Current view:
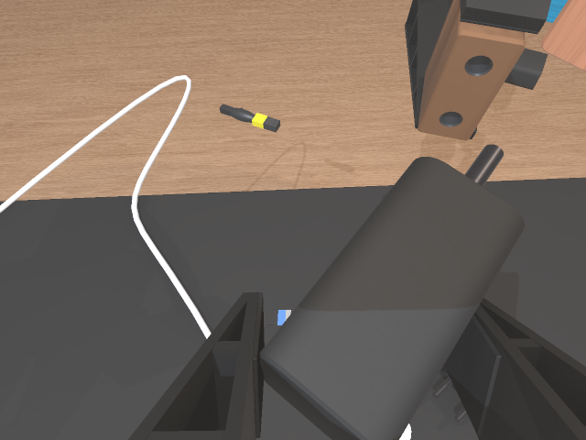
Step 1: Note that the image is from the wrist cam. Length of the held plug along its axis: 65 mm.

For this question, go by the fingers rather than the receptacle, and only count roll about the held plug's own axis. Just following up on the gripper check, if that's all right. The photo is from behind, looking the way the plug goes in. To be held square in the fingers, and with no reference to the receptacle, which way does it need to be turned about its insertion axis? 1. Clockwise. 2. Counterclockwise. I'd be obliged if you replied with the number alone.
2
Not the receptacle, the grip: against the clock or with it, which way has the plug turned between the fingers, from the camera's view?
with
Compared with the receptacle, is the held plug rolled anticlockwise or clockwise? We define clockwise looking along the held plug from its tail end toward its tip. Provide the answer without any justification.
clockwise
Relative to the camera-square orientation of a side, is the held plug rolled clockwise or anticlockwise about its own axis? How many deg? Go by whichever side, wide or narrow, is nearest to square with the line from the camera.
clockwise, 4 degrees
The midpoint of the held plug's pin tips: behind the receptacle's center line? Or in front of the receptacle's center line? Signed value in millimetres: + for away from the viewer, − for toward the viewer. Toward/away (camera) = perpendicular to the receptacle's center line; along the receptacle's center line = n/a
+3.9
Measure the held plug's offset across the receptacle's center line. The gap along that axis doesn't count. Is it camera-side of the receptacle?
No.
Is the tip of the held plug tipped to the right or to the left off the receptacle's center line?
right
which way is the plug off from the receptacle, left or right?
right
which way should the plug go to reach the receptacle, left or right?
left
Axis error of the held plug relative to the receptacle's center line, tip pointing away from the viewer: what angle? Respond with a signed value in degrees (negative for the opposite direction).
+9
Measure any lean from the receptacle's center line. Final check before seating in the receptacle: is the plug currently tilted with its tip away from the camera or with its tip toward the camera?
It is tilted with its tip 9° away from the camera.
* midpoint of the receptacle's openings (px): (463, 94)
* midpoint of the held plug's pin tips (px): (474, 173)
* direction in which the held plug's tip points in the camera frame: [0.62, -0.69, 0.37]
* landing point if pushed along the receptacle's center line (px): (478, 105)
